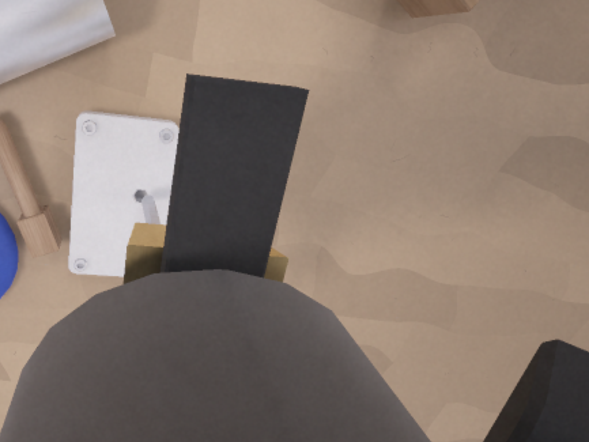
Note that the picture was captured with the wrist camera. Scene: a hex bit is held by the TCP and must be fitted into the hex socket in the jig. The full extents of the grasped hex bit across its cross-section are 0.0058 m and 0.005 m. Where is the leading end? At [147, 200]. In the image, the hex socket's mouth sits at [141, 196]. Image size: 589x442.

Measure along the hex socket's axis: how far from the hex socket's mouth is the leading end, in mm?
7 mm

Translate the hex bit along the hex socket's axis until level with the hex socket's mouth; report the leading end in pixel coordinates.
[146, 195]

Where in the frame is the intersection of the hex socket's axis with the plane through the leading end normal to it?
[142, 201]

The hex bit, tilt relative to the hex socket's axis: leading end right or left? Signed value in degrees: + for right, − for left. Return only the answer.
0
